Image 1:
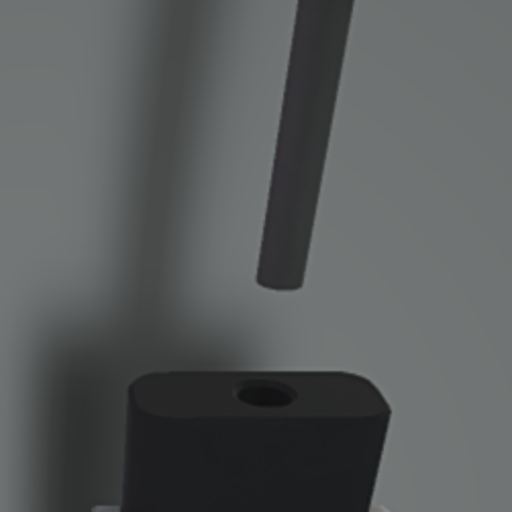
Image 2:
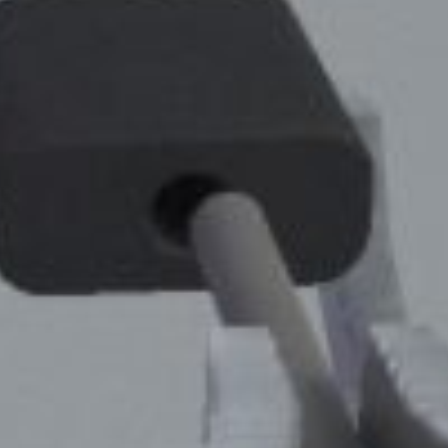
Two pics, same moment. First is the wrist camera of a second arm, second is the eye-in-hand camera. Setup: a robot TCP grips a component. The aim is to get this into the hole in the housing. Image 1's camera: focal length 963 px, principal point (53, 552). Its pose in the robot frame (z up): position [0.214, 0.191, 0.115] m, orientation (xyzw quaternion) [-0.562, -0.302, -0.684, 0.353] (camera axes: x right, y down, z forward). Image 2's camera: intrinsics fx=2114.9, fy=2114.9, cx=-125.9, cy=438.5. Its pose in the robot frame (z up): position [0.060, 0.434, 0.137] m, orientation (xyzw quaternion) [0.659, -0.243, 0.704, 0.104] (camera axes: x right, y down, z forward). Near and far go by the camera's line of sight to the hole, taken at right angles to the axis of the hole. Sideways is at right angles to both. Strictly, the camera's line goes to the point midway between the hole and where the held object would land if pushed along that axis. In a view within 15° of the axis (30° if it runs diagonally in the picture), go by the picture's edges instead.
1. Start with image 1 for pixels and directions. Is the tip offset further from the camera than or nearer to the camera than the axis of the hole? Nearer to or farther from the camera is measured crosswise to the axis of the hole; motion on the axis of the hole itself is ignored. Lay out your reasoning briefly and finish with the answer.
Image 1: tip at (279, 282), hole at (264, 392)
Image 2: tip at (226, 226), hole at (192, 214)
Let g be the gap along the axis, d the offset away from image 1's camera, and s the offset to the right in image 1
s ≈ -0.2 mm
In image 1 it looks 18.1 mm out along the axis: 0.91 g + 0.42 d = 18.1
In image 2 it looks 2.3 mm out along the axis: 0.41 g - 0.77 d + 0.48 s = 2.3
Solving: g = 17.1 mm, d = 6.0 mm
Final answer: Further
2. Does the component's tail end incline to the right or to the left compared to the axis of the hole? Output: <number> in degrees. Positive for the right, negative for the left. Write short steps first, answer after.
Tip at (279, 282)
30 mm back along its center line: (312, 83)
If it were straight, that would be at (307, 83)
The difference has a component of 5.1 px to the right
At about 6.94 px/mm, that's 5.1 / 6.94 = 0.7 mm
Its tail end leans asin(0.7 / 30) = 1° that way, so its tip points to the left
Final answer: +1
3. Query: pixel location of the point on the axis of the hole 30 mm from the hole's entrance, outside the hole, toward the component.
(289, 213)
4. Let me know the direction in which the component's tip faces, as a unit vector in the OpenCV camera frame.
[-0.03, 0.81, 0.58]
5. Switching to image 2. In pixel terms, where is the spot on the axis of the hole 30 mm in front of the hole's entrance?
(228, 331)
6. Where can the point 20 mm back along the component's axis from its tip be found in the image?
(260, 311)
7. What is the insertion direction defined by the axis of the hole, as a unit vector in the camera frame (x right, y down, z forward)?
[0.01, -0.49, 0.87]
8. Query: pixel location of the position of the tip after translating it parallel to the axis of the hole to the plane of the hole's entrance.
(205, 165)
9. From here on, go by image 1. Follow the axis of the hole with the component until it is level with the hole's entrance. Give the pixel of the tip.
(265, 378)
